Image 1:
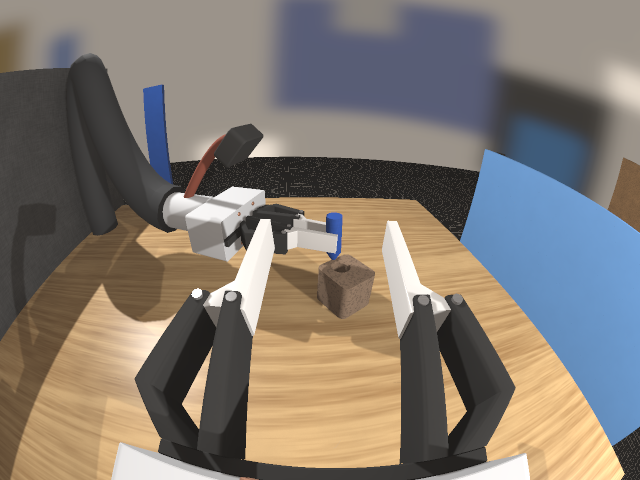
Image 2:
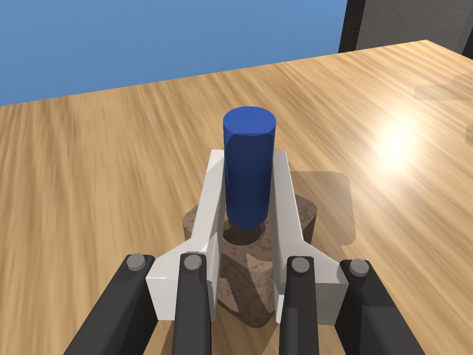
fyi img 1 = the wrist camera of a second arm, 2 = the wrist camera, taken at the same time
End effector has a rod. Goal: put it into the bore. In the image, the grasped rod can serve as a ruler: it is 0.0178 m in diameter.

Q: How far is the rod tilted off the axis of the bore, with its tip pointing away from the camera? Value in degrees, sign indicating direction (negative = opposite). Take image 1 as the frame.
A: 0
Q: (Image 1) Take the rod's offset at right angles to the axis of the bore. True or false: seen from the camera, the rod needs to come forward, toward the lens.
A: False
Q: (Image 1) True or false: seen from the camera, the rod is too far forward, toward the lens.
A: True
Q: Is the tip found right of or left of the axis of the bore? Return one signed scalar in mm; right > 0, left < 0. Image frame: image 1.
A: -10.0
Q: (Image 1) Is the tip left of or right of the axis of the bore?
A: left
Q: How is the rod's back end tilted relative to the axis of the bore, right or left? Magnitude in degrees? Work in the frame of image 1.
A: left, 3 deg
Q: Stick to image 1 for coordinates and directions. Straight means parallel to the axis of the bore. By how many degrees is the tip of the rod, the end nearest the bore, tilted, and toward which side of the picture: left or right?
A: 3° to the right
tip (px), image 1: (333, 258)
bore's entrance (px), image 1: (340, 266)
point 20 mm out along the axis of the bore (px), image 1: (342, 252)
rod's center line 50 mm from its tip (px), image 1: (334, 221)
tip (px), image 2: (246, 226)
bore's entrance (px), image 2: (241, 227)
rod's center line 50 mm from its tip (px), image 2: (249, 136)
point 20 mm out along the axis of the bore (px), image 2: (241, 197)
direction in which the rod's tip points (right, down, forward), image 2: [0.00, 0.73, 0.68]
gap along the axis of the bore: 11.0 mm
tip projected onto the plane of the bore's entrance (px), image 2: (246, 242)
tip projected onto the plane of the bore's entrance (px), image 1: (332, 266)
